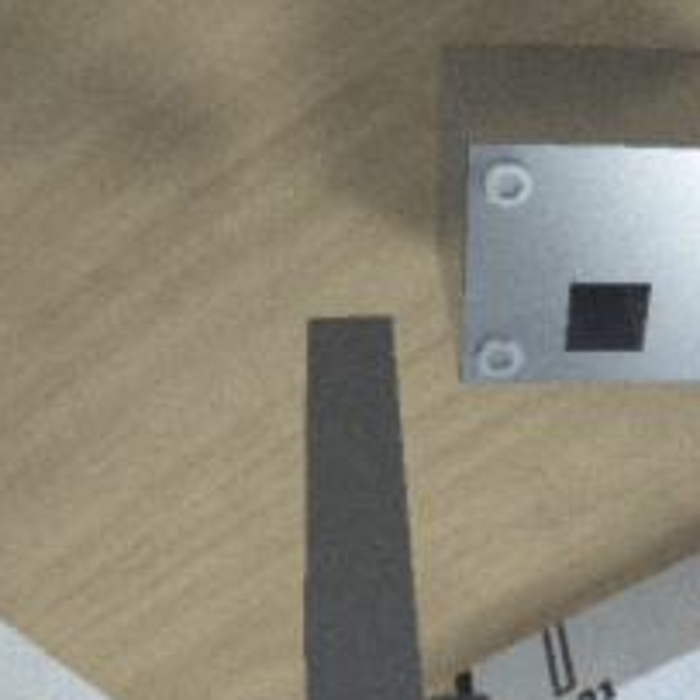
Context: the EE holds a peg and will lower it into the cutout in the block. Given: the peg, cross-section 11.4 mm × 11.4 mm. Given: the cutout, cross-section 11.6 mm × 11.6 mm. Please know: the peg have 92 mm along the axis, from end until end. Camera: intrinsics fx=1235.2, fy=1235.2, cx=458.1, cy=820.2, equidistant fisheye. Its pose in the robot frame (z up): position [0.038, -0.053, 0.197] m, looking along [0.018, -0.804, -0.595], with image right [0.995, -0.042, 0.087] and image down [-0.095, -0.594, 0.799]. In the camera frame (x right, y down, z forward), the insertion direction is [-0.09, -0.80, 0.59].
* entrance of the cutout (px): (607, 317)
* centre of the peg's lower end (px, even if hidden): (351, 349)
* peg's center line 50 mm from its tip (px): (360, 603)
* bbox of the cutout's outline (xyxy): [564, 281, 652, 351]
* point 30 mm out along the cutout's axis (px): (650, 438)
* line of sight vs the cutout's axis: 32 deg
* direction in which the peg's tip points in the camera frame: [-0.08, -0.82, 0.57]
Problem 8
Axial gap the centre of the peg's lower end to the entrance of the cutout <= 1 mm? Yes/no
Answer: no
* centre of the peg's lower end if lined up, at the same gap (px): (612, 331)
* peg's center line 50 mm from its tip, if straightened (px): (361, 591)
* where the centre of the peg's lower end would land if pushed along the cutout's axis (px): (350, 334)
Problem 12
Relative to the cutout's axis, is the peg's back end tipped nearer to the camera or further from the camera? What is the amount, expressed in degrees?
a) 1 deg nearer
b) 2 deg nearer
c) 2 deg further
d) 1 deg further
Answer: c
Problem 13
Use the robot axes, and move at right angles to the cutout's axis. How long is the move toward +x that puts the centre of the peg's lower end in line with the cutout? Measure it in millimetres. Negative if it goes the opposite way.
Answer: 36.2
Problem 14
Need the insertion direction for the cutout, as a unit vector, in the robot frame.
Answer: [0.00, 0.00, -1.00]
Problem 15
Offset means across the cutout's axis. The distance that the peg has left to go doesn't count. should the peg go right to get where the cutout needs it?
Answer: yes
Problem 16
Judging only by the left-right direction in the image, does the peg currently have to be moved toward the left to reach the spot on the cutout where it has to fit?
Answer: No
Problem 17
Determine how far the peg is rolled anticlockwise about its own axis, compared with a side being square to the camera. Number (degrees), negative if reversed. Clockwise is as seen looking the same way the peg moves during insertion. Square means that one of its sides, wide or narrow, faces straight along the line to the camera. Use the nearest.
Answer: 0
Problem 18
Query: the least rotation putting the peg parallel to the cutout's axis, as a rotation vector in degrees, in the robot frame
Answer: [-2, 0, 0]
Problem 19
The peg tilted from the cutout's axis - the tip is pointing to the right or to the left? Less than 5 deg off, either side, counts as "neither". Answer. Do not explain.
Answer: neither
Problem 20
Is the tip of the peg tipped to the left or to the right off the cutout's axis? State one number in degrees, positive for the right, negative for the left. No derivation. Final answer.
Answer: 1
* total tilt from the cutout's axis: 2 deg
